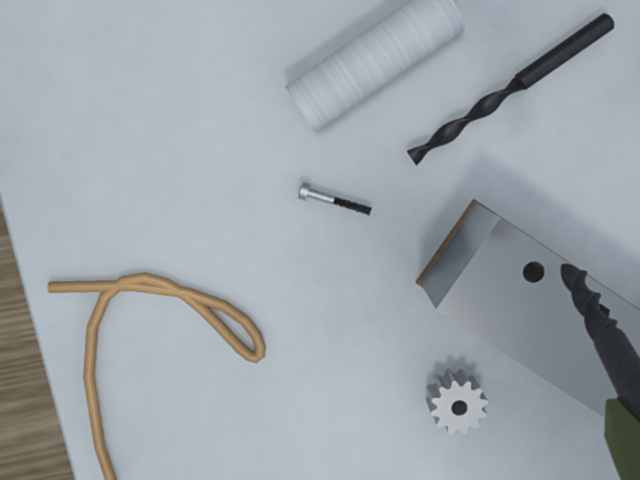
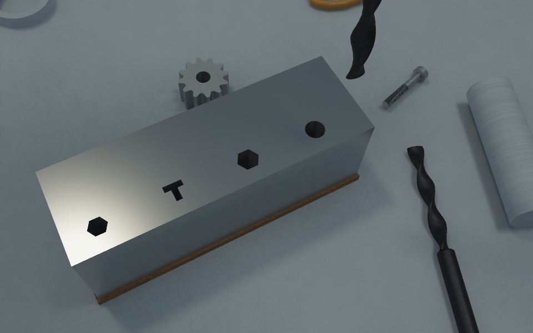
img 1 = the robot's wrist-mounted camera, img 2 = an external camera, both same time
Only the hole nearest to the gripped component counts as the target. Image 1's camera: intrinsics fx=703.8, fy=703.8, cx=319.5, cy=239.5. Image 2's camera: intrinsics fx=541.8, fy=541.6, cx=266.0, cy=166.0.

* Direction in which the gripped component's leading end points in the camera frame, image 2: [-0.03, 0.65, 0.76]
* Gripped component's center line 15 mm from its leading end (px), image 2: (362, 37)
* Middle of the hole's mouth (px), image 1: (533, 272)
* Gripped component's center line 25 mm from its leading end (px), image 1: (587, 299)
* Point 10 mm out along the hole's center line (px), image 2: (318, 115)
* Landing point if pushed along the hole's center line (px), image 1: (533, 246)
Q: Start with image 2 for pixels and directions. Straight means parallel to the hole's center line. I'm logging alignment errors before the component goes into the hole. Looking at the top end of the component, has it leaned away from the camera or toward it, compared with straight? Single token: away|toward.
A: away
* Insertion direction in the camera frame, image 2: [-0.04, 0.49, 0.87]
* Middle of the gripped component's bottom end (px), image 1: (571, 270)
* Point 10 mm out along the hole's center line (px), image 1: (542, 278)
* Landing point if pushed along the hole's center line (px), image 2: (337, 138)
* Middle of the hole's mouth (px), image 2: (315, 129)
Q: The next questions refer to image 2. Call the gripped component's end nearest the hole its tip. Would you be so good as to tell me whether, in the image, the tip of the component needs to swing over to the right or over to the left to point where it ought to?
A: It needs to swing 3° over to the left.
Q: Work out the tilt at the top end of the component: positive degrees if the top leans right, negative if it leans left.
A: -3°
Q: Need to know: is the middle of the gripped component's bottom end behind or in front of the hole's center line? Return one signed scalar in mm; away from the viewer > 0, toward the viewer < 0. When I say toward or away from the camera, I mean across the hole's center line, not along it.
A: -1.6
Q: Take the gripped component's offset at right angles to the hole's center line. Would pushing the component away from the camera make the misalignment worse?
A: No
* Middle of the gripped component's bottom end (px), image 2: (355, 74)
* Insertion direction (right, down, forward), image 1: [-0.01, -0.18, 0.98]
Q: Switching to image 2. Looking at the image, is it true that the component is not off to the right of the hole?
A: No
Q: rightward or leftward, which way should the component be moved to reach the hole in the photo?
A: leftward
